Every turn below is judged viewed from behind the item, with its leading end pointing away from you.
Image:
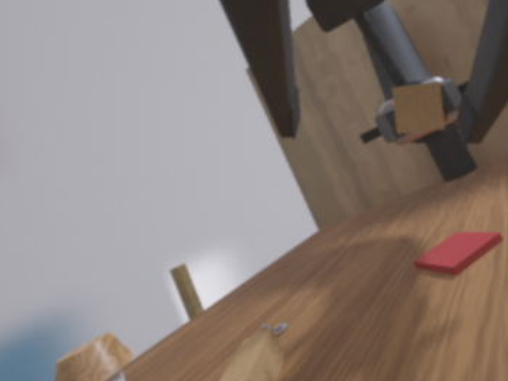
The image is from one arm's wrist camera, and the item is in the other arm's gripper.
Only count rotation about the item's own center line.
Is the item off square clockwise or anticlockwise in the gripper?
anticlockwise
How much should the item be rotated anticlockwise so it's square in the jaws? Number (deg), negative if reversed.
-20
